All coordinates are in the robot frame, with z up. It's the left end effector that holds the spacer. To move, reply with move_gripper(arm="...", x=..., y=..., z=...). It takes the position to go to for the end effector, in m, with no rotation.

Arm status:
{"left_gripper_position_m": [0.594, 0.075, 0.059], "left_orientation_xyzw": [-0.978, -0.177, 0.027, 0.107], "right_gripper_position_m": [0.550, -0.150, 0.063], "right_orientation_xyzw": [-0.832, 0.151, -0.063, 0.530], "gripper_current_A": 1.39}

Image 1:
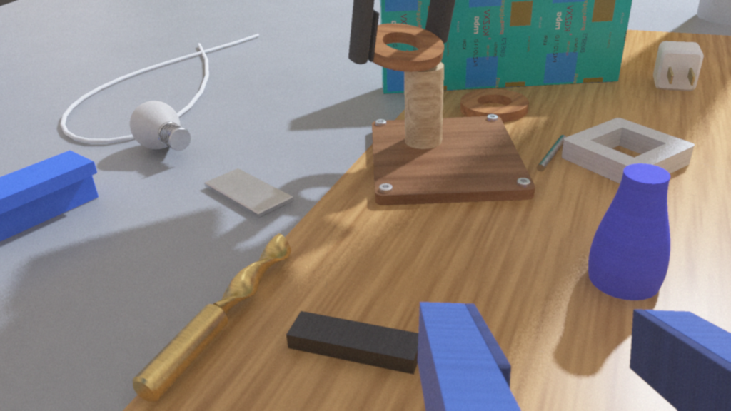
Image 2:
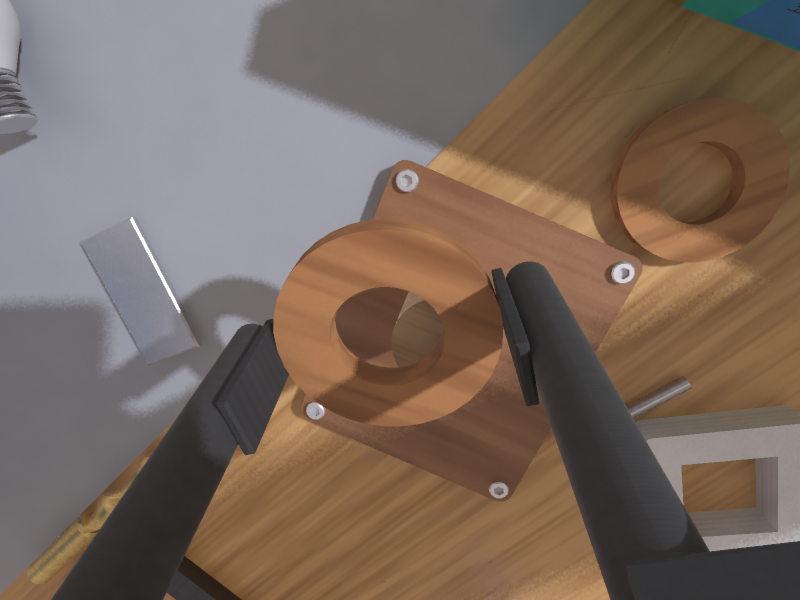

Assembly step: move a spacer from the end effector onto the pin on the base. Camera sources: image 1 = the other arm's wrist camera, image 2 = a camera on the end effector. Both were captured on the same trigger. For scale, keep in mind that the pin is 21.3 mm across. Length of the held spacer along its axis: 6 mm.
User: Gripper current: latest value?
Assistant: 1.39 A

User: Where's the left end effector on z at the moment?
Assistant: 0.059

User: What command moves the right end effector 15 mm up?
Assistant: move_gripper(arm="right", x=0.550, y=-0.150, z=0.078)
